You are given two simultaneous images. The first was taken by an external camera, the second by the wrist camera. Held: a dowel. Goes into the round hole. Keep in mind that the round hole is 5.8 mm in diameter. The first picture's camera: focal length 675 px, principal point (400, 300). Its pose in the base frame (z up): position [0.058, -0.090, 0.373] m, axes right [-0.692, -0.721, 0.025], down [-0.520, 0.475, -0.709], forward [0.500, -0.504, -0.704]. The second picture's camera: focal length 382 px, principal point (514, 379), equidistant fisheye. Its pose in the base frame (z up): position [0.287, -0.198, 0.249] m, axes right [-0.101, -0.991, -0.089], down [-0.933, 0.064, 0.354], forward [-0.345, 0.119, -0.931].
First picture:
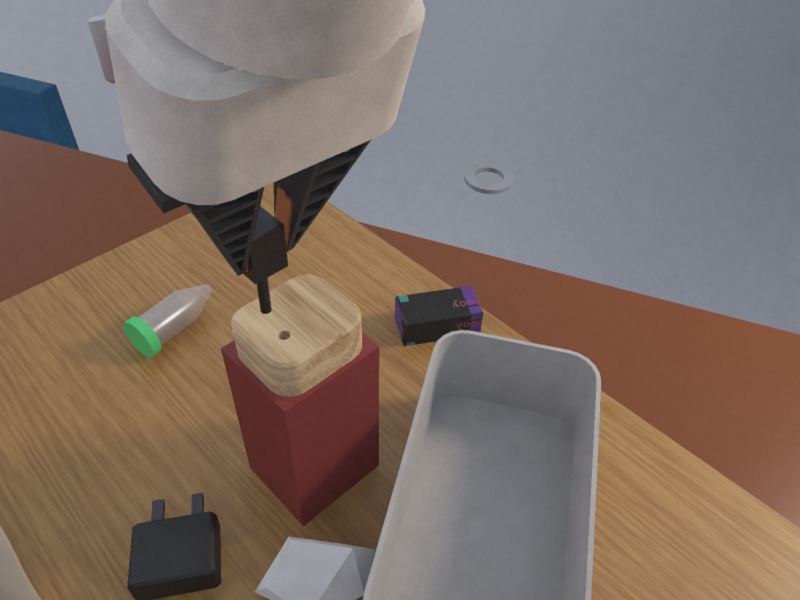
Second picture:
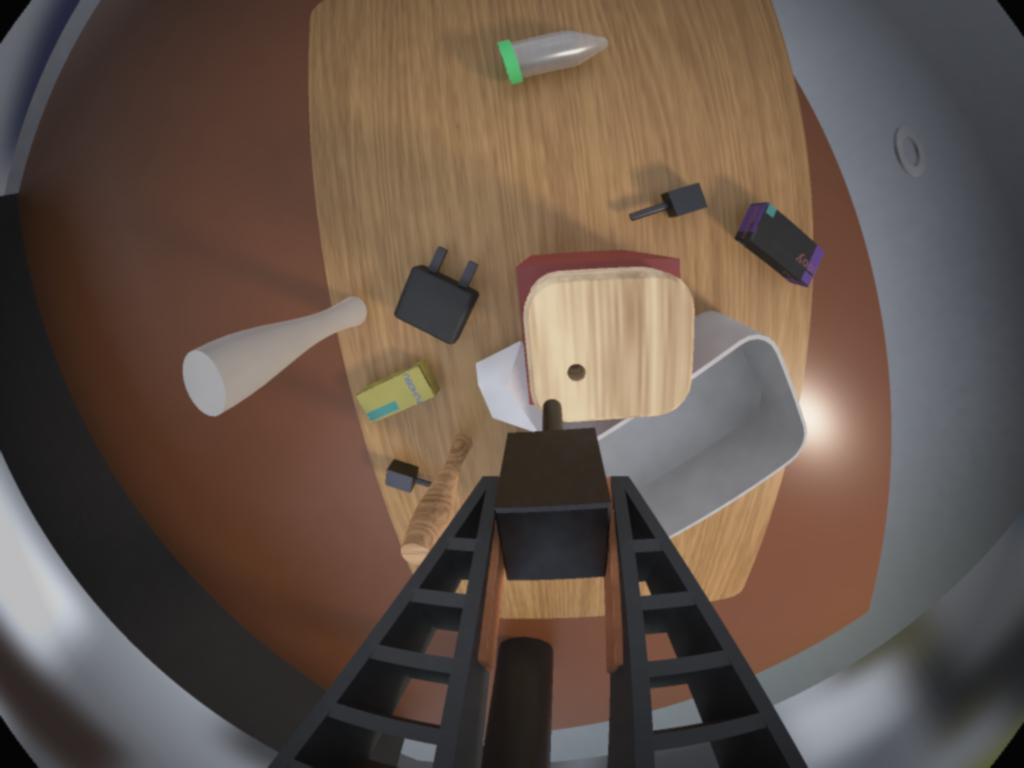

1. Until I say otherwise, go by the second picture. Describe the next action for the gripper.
Move the dowel 7.8 mm to the right and 0.6 mm toward the viewer. Then slide it straight in.
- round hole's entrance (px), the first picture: (284, 335)
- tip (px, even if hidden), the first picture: (266, 310)
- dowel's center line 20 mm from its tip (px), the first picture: (261, 277)
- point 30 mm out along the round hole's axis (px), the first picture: (277, 288)
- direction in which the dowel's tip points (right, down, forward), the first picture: [-0.04, 0.70, 0.71]
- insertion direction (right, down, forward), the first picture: [-0.02, 0.71, 0.70]
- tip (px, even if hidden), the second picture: (552, 406)
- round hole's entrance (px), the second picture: (576, 372)
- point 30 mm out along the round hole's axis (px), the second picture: (583, 414)
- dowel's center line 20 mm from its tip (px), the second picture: (553, 447)
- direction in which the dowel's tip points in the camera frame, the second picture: [0.08, -0.37, 0.93]
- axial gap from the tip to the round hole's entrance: 22.4 mm
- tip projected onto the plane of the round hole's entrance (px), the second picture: (551, 377)
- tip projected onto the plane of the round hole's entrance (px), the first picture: (271, 344)
